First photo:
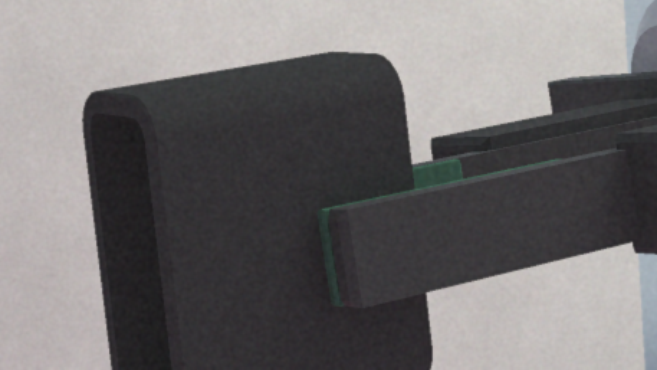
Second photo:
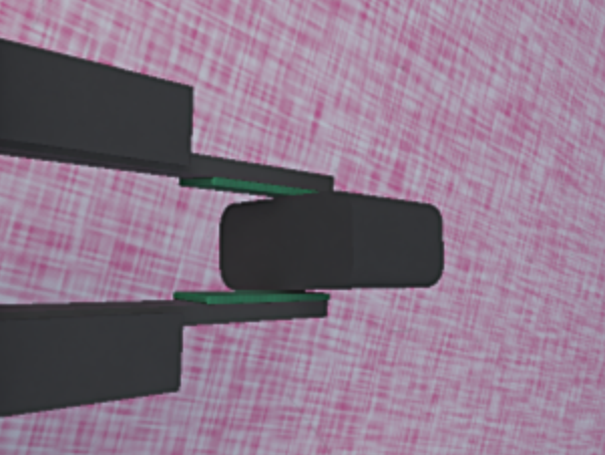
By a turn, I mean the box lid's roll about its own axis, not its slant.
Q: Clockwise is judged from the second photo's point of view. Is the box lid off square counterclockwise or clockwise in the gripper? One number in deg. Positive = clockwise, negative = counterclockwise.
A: -5
